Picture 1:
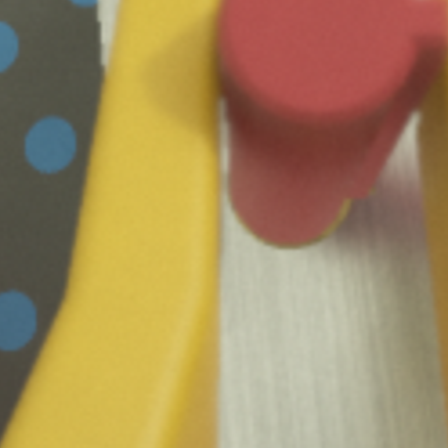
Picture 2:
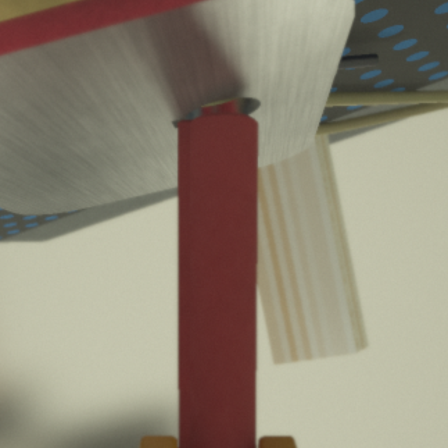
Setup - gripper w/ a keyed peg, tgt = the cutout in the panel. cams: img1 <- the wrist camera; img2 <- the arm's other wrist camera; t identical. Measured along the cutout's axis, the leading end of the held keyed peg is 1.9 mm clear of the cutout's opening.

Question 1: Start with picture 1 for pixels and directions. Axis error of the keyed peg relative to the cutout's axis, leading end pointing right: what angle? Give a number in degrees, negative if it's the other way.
-12
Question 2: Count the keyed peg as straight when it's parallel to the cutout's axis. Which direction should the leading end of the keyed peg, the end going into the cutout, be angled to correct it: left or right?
right
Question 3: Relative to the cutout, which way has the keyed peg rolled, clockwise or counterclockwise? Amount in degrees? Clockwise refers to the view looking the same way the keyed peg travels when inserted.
7 degrees clockwise
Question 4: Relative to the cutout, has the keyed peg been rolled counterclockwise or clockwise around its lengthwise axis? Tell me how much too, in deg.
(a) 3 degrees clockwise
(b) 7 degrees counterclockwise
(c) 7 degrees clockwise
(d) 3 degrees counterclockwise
c
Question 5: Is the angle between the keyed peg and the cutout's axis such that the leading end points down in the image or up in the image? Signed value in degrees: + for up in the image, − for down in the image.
-1
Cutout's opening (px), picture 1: (289, 180)
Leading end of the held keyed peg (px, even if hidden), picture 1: (287, 184)
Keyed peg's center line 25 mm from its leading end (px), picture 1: (292, 156)
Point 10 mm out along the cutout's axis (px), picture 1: (274, 172)
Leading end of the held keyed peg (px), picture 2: (223, 121)
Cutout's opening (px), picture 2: (221, 113)
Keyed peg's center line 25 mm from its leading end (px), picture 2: (223, 245)
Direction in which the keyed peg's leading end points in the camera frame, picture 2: [0.00, -1.00, -0.06]
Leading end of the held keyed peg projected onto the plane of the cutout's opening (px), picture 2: (221, 112)
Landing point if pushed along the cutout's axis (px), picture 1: (290, 185)
